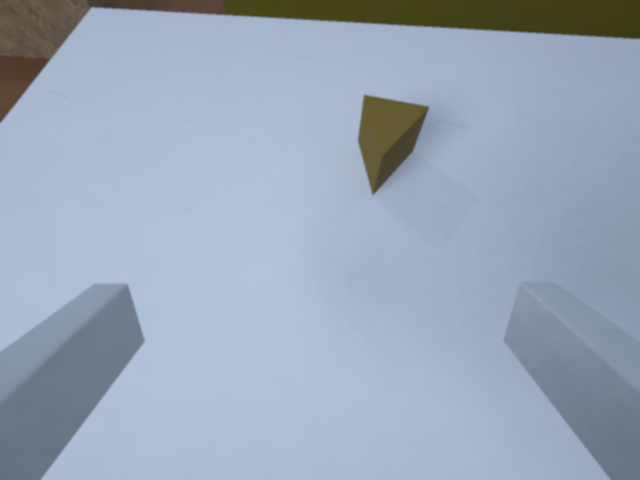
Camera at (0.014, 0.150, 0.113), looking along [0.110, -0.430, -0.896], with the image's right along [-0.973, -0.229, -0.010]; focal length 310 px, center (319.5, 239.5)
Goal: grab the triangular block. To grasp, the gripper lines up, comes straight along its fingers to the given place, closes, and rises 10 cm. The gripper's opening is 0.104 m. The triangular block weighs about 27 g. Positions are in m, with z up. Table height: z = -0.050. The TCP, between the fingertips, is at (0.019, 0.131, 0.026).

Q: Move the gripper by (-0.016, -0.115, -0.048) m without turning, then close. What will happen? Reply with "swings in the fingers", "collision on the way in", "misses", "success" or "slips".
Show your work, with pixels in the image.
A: Open fingertips: (304, 142) and (486, 141)
Their height above the table: 0.028 m
Way in: clear.
The fingers overlap it by 0.019 m from their tips.
Width at the pads: 0.022 m
Once gripped, the pads press on it about 25° from head-on.
Weight: about 27 g
Center of mass: (386, 141)
The pads can hold that.
Answer: success

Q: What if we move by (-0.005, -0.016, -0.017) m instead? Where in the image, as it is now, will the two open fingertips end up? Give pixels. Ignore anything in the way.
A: (198, 283) and (496, 281)

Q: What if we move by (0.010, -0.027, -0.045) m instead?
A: (199, 273) and (430, 272)

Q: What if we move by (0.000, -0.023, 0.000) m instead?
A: (172, 242) and (508, 240)
